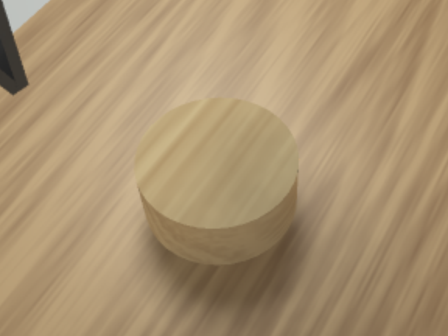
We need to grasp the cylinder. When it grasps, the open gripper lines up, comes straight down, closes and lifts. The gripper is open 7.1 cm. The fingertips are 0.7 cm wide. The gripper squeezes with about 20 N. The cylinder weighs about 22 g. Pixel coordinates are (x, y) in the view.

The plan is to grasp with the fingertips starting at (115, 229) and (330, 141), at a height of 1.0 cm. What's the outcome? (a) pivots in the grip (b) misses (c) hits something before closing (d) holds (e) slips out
d
